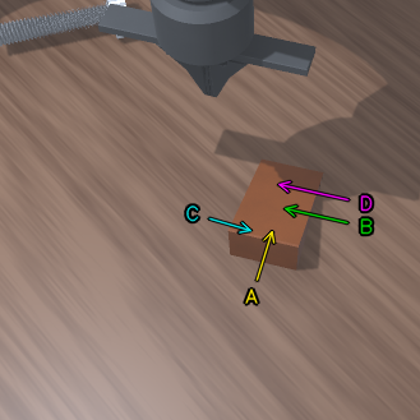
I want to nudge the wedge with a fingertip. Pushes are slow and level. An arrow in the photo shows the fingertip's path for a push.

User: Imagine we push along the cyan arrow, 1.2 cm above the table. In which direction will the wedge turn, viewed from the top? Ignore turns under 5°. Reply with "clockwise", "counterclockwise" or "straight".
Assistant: counterclockwise
